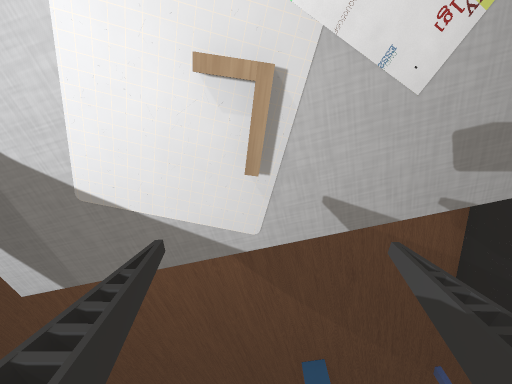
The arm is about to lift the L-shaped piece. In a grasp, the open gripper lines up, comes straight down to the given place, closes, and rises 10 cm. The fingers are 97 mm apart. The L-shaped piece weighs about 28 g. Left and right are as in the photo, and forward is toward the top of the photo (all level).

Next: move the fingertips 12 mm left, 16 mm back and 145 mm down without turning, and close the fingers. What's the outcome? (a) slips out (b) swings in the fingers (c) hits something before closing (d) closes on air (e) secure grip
e

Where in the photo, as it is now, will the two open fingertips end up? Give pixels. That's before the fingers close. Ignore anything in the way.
(207, 166) and (299, 167)

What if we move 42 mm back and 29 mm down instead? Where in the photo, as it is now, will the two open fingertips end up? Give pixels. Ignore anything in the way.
(193, 267) and (346, 268)

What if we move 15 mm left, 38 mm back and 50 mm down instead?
(179, 241) and (315, 242)

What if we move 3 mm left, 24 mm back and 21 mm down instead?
(179, 254) and (351, 255)

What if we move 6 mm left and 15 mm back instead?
(157, 270) and (368, 272)

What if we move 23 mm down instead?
(180, 216) and (365, 218)

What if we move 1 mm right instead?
(166, 245) and (392, 247)

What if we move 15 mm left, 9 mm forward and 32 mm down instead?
(156, 192) and (334, 194)

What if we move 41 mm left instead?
(68, 245) and (294, 247)
